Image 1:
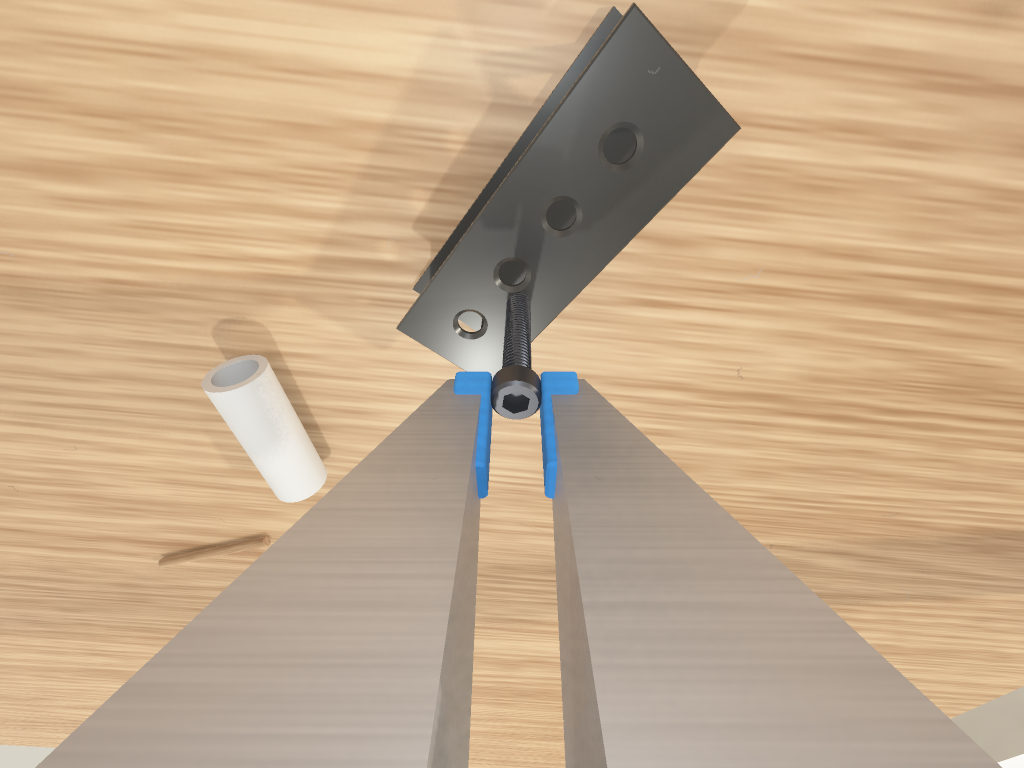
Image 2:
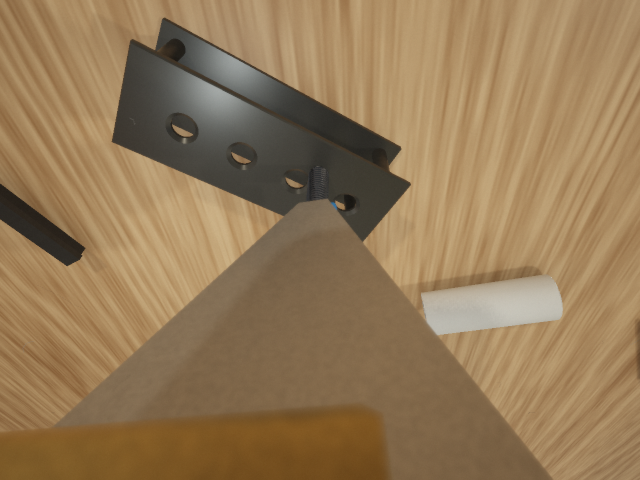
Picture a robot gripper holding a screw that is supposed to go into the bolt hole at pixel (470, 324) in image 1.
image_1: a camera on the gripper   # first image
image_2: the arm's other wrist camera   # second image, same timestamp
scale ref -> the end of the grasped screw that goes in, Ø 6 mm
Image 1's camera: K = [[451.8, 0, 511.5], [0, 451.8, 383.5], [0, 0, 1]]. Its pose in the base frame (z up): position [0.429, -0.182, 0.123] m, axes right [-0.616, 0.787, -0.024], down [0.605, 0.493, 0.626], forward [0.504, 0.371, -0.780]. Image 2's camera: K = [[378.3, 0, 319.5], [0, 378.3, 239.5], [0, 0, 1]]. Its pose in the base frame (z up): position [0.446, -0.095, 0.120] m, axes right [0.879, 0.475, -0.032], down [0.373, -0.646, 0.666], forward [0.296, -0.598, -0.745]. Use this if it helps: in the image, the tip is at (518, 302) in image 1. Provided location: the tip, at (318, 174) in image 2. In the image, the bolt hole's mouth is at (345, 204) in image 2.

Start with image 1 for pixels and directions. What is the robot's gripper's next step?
Move the screw 1.1 cm to the left and 0.8 cm further from the camera. Then guide it straight in.
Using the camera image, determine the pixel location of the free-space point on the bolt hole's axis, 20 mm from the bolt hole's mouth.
(461, 372)
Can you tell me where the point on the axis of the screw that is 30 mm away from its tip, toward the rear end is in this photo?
(516, 378)
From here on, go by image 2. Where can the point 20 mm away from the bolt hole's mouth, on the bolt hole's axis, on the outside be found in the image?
(347, 248)
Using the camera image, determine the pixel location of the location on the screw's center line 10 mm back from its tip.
(317, 194)
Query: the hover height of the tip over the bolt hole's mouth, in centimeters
0.0 cm
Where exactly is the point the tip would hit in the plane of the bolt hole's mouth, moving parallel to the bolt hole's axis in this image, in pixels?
(318, 174)
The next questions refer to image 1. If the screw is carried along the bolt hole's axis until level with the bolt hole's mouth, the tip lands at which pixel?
(518, 302)
